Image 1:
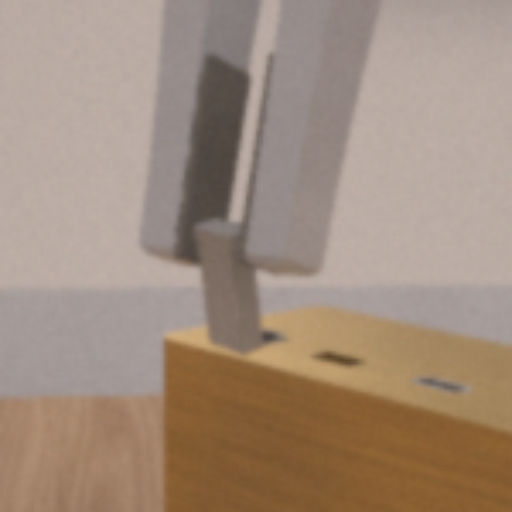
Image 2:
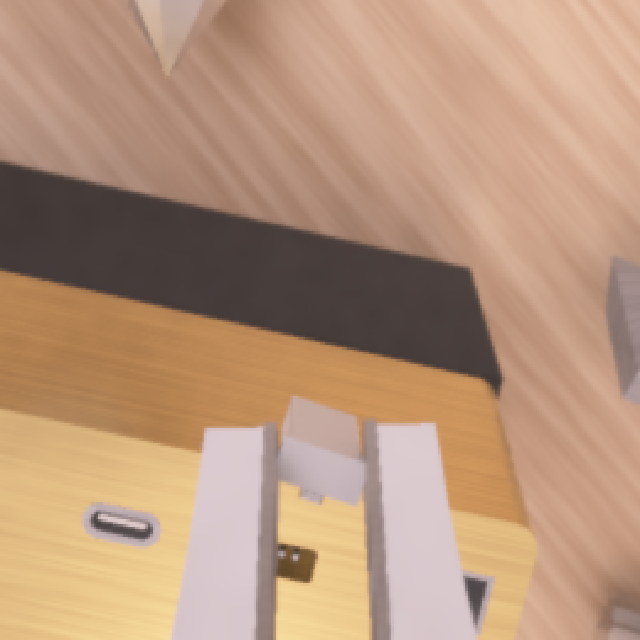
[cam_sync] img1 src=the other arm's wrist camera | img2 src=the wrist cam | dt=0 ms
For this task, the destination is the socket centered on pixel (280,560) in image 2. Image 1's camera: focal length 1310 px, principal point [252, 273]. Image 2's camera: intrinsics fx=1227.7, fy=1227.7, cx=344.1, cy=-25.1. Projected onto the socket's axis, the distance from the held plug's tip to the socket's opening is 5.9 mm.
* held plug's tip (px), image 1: [236, 345]
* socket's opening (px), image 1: [338, 359]
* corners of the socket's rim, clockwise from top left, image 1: [307, 356], [328, 351], [368, 361], [348, 366]
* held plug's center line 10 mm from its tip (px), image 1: [229, 285]
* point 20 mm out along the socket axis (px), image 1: [340, 243]
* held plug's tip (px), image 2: [319, 421]
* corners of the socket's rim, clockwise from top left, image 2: [251, 536], [318, 551], [310, 584], [243, 569]
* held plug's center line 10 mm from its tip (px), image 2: [320, 445]
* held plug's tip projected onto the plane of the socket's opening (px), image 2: [320, 401]
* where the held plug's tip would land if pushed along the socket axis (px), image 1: [236, 381]
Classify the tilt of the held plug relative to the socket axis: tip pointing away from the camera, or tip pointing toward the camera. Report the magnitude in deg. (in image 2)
away, 10°
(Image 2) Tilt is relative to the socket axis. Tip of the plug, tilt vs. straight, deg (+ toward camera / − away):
-10°
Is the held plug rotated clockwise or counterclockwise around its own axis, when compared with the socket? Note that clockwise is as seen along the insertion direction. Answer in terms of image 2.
clockwise
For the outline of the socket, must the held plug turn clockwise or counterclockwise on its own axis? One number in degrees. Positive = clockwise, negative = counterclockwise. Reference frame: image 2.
-5
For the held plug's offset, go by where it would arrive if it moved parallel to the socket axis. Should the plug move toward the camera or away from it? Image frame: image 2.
away
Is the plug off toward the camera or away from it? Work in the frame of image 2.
toward
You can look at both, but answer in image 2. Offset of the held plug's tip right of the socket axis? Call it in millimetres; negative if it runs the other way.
3.8
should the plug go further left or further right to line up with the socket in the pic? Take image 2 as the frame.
further left
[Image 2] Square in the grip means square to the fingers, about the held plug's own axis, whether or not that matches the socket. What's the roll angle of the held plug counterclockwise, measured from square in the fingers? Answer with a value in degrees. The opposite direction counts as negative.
-19
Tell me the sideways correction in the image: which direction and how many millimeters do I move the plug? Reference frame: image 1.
Right, 16.7 mm
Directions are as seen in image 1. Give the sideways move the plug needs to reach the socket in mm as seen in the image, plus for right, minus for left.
+16.7 mm
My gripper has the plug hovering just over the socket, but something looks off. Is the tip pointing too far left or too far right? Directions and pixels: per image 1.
Too far right.
